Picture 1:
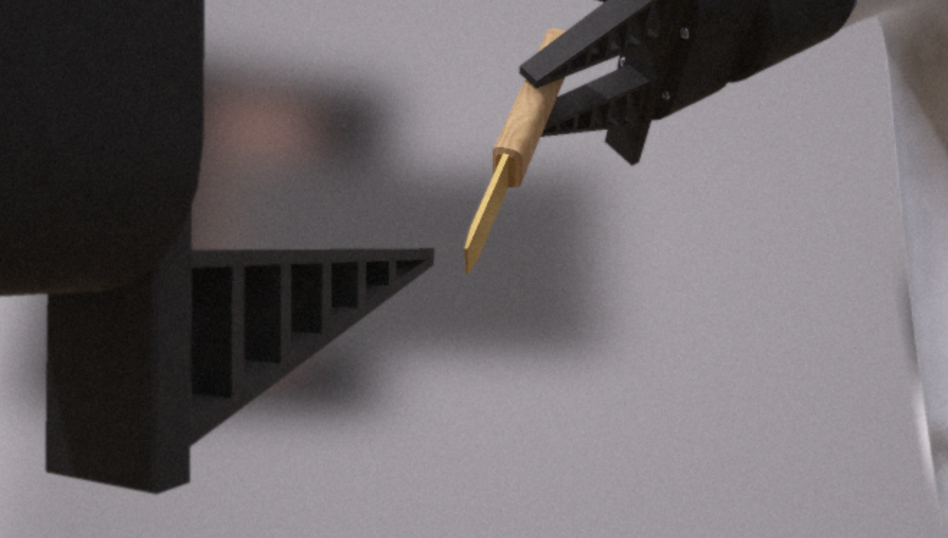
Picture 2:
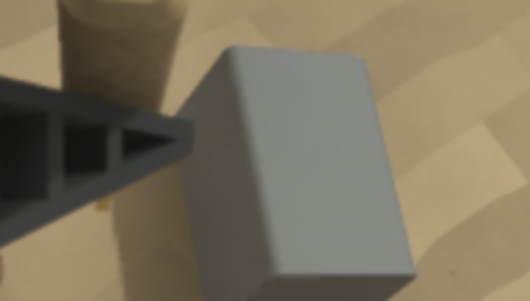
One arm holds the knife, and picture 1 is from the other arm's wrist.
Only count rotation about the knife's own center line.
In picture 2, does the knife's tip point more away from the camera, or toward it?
Away

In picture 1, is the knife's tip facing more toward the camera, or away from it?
Toward

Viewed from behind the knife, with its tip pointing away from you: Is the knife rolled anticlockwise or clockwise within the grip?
Clockwise
